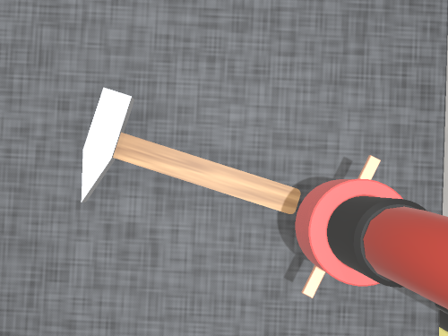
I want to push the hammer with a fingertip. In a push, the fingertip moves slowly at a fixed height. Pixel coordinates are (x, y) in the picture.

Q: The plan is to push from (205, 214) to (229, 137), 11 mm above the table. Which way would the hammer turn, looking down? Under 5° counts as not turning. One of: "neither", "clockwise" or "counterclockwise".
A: counterclockwise

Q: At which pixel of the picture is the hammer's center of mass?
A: (115, 140)

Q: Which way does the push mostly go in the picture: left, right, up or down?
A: up
